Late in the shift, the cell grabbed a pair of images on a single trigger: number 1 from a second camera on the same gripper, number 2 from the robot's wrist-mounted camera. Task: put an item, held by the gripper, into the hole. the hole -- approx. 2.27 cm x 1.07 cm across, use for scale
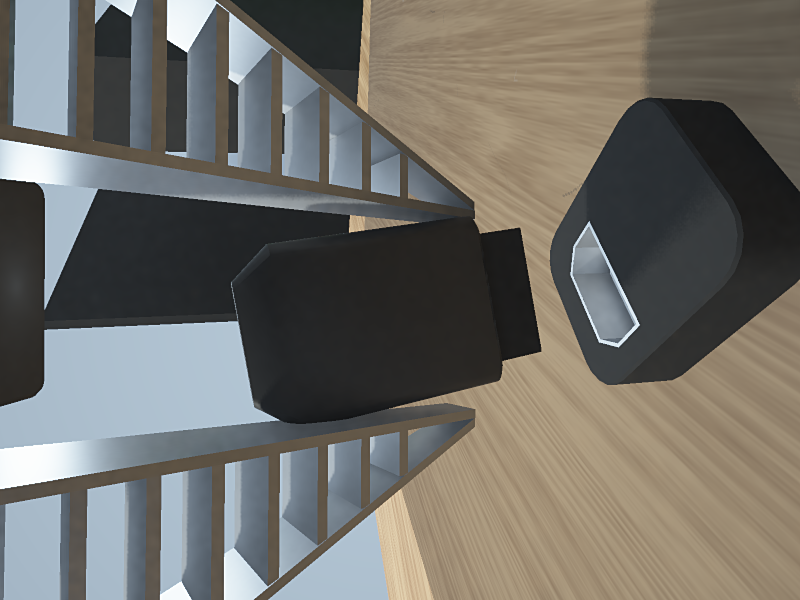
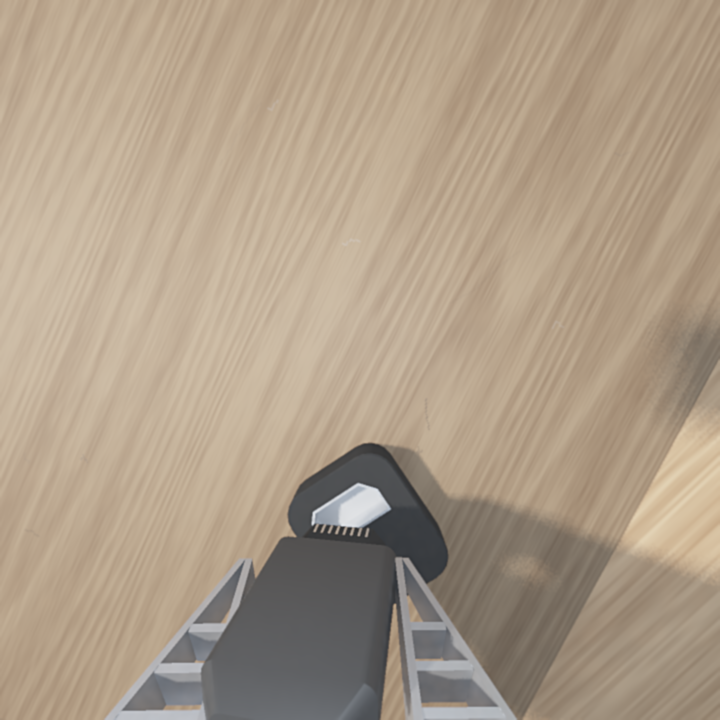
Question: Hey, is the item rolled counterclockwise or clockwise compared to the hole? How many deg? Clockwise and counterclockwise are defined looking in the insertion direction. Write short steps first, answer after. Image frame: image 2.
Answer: Across its leading end, its midline runs from (302, 539) to (385, 547)
Matched to the hole, that would run from (310, 560) to (378, 524)
So it's rolled about 34° clockwise
So: 34 degrees clockwise
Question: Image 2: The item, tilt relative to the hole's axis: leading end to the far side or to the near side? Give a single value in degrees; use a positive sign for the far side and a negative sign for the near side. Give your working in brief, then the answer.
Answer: If it were straight, the item would be seen about 28° from end-on
It's seen about 35° from end-on
Its rear end leans 35 - 28 = 7° to the far side, so its leading end points to the near side
So: -7
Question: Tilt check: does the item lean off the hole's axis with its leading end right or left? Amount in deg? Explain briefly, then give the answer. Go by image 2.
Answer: Leading end at (343, 543)
30 mm back along its center line: (310, 638)
If it were straight, that would be at (332, 626)
The difference has a component of 20.2 px left
At about 5.35 px/mm, that's 20.2 / 5.35 = 3.8 mm
Its rear end leans asin(3.8 / 30) = 7° that way, so its leading end points right
So: 7 degrees right
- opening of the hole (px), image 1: (598, 289)
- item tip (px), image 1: (517, 290)
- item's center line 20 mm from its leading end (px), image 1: (415, 310)
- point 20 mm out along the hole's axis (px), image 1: (499, 292)
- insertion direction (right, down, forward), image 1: [0.98, -0.04, 0.21]
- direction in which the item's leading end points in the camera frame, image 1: [0.94, -0.17, 0.31]
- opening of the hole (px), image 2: (346, 514)
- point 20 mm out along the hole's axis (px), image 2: (341, 549)
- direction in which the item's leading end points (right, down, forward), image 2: [0.17, -0.16, 0.97]
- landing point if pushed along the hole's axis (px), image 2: (347, 514)
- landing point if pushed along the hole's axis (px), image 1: (598, 288)
